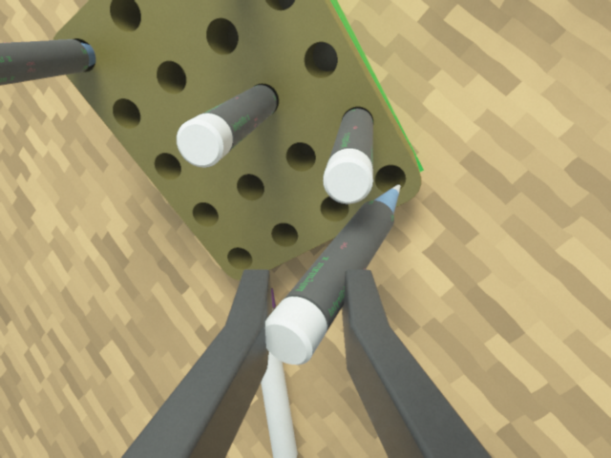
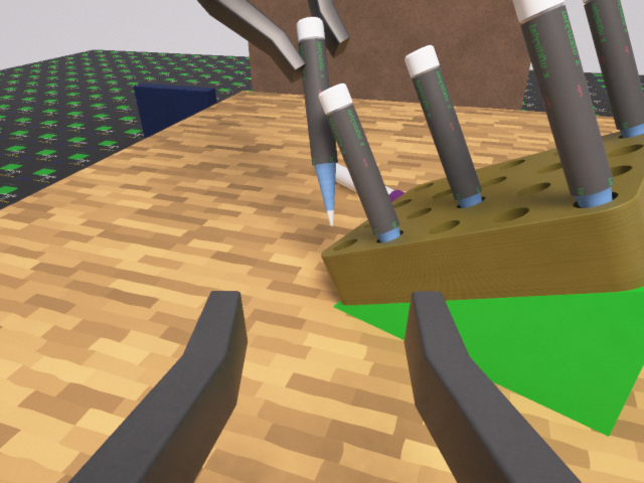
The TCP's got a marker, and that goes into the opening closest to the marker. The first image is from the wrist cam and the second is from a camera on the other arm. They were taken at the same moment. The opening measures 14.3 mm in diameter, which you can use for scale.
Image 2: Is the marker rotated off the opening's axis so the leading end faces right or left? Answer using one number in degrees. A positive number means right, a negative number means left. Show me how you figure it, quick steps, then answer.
Leading end at [331, 225]
50 mm back along its center line: [321, 129]
If it were straight, that would be at [294, 136]
The difference has a component of 28.0 px right
At about 1.96 px/mm, that's 28.0 / 1.96 = 14.3 mm
Its rear end leans asin(14.3 / 50) = 17° that way, so its leading end points left
Answer: -17
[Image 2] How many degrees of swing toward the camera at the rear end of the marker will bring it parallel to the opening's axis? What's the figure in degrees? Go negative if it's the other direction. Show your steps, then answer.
If it were straight, the marker would be seen about 79° from end-on
It's seen about 85° from end-on
Its rear end leans 85 - 79 = 6° away from the camera, so its leading end points toward the camera
Answer: 6
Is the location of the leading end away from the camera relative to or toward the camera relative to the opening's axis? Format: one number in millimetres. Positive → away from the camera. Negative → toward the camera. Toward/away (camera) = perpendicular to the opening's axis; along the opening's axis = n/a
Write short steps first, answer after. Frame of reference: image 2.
Image 2: leading end at [331, 225], opening at [345, 244]
Image 1: leading end at [398, 186], opening at [390, 179]
Let g be the gap along the axis, d the offset away from image 2's camera, and s the offset to the right in image 2
s ≈ -2.6 mm
In image 2 it looks 12.0 mm out along the axis: 0.97 g + 0.23 d = 12.0
In image 1 it looks 3.5 mm out along the axis: 0.34 g + 0.86 d - 0.37 s = 3.5
Solving: g = 12.9 mm, d = -2.1 mm
Answer: -2.1
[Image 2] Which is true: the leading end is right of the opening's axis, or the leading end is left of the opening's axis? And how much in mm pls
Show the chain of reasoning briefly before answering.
Leading end at [331, 225], opening at [345, 244]
Gap along the axis ≈ 12.8 mm
Pushed straight in, it lands at [341, 247]
Its miss has a component of 4.9 px left
Scale that way ≈ 1.86 px/mm
Offset = 4.9 / 1.86 = 2.6 mm
Answer: 2.6 mm left
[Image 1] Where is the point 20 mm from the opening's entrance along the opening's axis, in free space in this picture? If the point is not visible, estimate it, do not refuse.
[391, 195]
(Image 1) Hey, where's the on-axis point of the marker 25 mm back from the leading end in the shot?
[382, 209]
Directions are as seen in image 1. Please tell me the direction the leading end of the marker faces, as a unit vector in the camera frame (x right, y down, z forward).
[0.44, -0.44, 0.78]
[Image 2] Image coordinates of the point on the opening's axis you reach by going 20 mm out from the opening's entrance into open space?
[331, 211]
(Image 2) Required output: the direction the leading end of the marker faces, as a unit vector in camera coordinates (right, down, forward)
[0.11, 0.99, 0.12]
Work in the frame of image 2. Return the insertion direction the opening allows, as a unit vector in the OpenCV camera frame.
[0.39, 0.90, 0.21]
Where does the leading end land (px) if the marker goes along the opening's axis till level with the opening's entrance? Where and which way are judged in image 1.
[397, 176]
